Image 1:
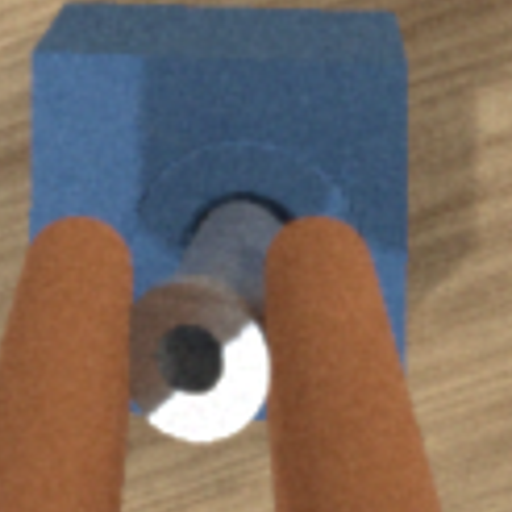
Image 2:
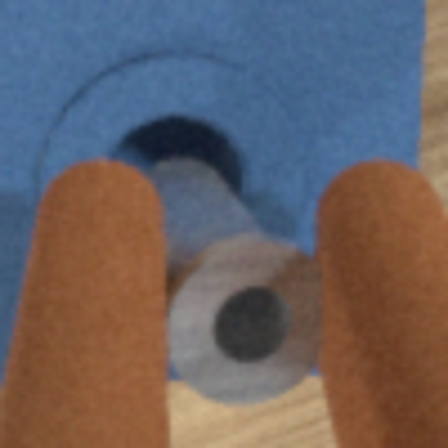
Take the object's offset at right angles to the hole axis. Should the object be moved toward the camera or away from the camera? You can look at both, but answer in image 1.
away from the camera

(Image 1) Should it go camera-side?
No.

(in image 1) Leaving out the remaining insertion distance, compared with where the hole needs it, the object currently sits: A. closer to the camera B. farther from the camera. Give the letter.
A

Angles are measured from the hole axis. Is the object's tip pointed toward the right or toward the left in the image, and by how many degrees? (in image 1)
Toward the right, 9°

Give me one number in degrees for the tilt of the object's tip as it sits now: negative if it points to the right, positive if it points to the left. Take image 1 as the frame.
-9°
